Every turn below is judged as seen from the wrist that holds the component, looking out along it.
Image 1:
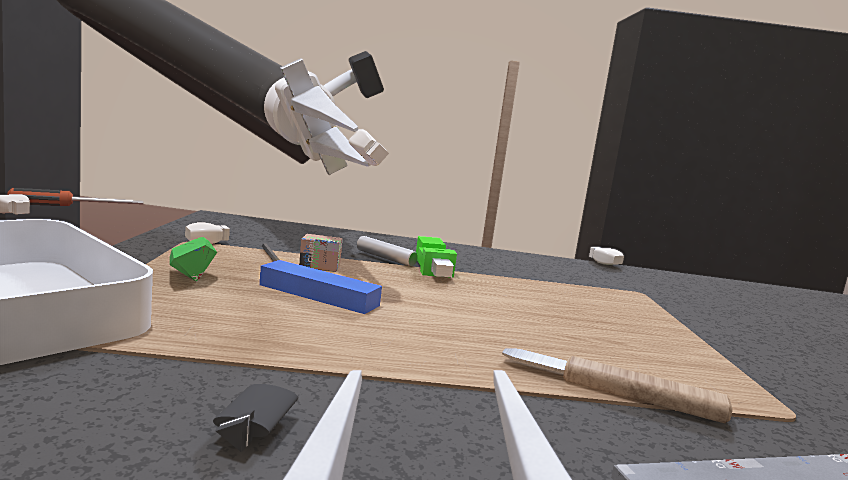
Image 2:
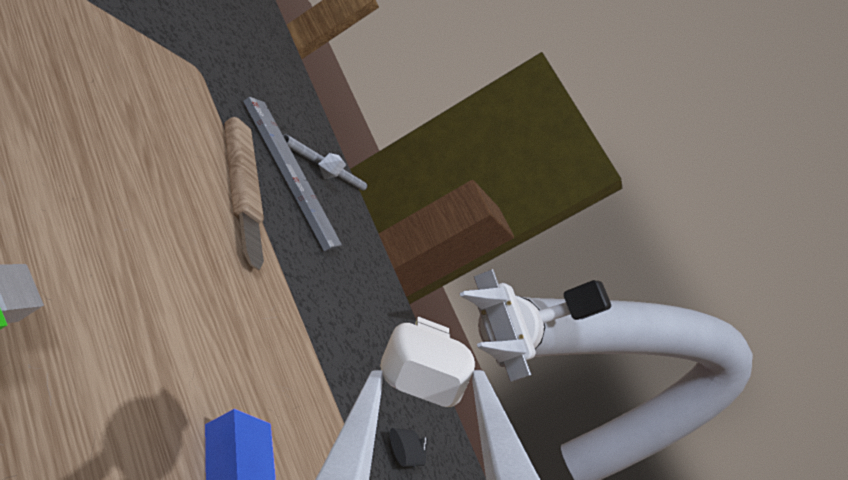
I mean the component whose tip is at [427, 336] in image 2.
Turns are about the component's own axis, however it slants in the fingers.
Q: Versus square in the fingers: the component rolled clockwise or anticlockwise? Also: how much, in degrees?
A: 22 deg clockwise
